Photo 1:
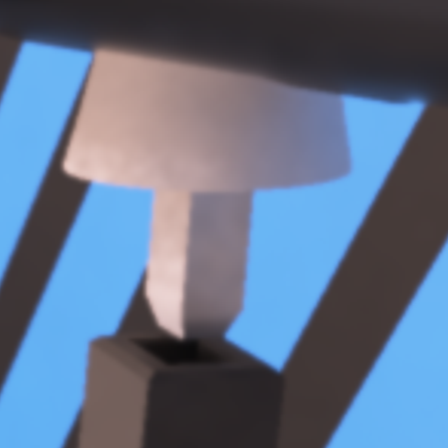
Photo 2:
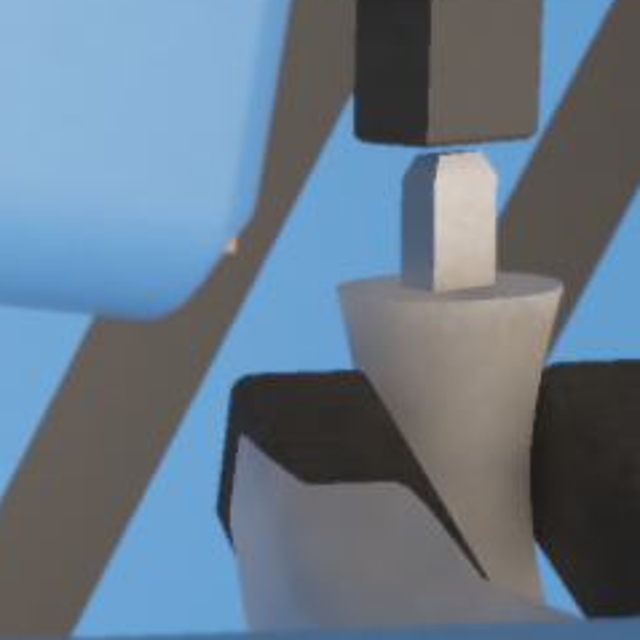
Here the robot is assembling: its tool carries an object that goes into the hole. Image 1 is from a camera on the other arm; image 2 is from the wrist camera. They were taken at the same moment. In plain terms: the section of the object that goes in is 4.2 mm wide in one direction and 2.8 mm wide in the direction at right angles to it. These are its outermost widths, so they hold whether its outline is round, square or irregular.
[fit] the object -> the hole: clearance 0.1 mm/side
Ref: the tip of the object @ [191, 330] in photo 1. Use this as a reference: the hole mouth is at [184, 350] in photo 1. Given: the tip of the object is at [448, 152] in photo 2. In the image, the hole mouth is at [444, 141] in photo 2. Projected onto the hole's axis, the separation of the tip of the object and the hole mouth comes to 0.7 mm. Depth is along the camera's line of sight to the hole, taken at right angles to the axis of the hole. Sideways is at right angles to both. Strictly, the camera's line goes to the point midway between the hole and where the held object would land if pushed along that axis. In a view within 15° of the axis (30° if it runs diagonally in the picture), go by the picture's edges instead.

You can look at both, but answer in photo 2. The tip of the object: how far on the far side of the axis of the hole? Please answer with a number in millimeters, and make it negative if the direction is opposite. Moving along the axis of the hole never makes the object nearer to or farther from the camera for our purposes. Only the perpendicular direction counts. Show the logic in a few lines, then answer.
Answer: Photo 2: tip at [448, 152], hole at [444, 141]
Photo 1: tip at [191, 330], hole at [184, 350]
Let g be the gap along the axis, d the offset away from photo 2's camera, and s the offset to the right in photo 2
s ≈ 0.3 mm
In photo 2 it looks 0.6 mm out along the axis: 1.0 g - 0.09 d = 0.6
In photo 1 it looks 0.2 mm across the axis (right is positive): 0.45 d - 0.89 s = 0.2
Solving: g = 0.7 mm, d = 1.0 mm
=> 1.0
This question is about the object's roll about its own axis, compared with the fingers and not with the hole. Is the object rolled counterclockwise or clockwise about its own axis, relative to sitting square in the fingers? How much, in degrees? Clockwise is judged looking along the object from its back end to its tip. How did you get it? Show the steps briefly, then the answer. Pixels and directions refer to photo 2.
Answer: Across its tip, its midline runs from [428, 155] to [469, 150]
Square in the fingers, that would run from [423, 154] to [474, 151]
So it's rolled about 21° clockwise
=> clockwise, 21°
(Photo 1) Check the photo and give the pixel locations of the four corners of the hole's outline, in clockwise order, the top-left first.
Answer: [133, 339], [199, 337], [238, 361], [169, 363]
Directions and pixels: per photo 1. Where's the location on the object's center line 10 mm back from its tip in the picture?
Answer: [209, 110]
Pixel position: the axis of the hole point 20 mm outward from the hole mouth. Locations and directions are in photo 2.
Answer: [432, 490]
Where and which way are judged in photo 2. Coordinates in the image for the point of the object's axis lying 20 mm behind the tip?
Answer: [445, 500]
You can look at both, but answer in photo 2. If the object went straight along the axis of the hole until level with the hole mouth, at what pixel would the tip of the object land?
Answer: [449, 140]
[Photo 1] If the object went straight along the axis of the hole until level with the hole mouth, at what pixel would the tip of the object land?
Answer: [189, 345]
